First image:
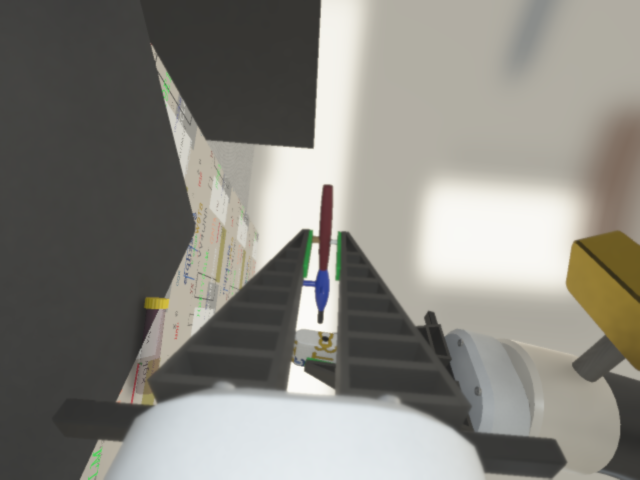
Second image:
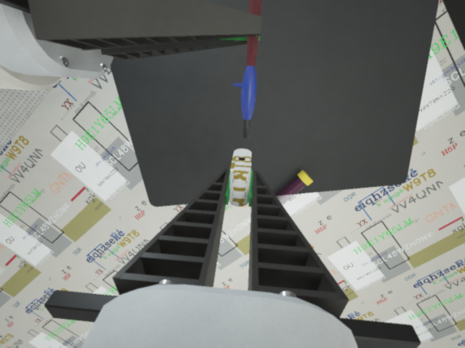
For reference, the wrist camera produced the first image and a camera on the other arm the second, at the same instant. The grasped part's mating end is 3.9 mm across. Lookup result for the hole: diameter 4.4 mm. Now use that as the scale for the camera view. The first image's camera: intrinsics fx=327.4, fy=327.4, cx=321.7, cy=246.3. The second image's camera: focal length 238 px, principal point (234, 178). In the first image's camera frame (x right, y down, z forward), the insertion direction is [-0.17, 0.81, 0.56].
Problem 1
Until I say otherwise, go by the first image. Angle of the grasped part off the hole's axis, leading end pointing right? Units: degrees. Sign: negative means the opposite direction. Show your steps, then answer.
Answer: Leading end at (320, 322)
50 mm back along its center line: (324, 250)
If it were straight, that would be at (337, 251)
The difference has a component of 12.7 px left
At about 2.06 px/mm, that's 12.7 / 2.06 = 6.2 mm
Its tail end leans asin(6.2 / 50) = 7° that way, so its leading end points right
Answer: +7
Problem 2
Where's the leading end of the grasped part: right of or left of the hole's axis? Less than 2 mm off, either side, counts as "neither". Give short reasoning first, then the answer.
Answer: Leading end at (320, 322), hole at (325, 338)
Gap along the axis ≈ 11.9 mm
Pushed straight in, it lands at (316, 335)
Its miss has a component of 8.9 px left
Scale that way ≈ 1.7 px/mm
Offset = 8.9 / 1.7 = 5.2 mm
Answer: left
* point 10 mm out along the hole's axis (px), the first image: (328, 327)
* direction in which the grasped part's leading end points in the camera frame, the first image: [-0.04, 0.83, 0.56]
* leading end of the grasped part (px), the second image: (245, 137)
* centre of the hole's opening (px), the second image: (241, 158)
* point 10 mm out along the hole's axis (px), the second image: (242, 143)
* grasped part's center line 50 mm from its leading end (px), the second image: (252, 43)
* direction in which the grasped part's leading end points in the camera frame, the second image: [-0.06, 0.93, 0.36]
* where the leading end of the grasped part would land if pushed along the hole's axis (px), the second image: (244, 155)
